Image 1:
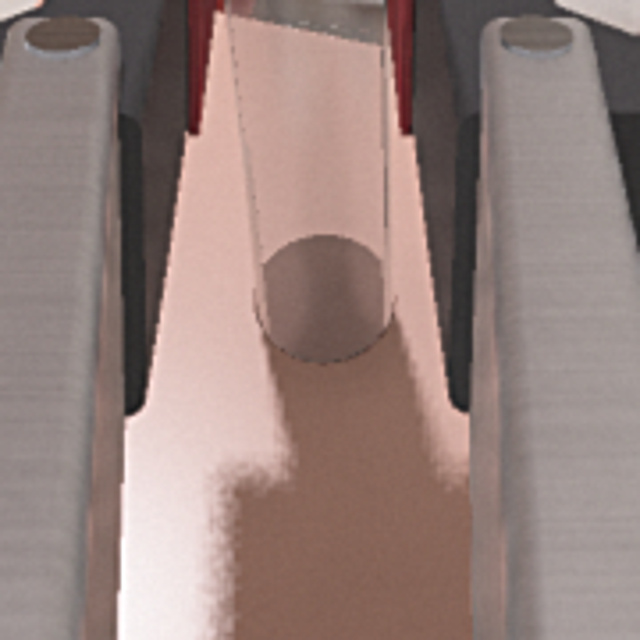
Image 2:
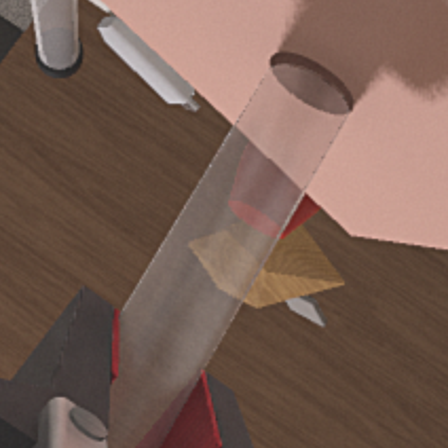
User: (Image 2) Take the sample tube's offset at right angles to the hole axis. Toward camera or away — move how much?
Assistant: 2.0 mm away from the camera.
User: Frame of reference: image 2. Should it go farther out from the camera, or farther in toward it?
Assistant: Farther out from the camera, 2.0 mm.
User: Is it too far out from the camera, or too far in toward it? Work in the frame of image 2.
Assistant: Too far in toward the camera, 2.0 mm.
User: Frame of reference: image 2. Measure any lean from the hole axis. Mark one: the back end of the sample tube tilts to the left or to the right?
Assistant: right
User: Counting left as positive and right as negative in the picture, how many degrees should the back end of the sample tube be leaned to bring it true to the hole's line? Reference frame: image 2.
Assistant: 3°
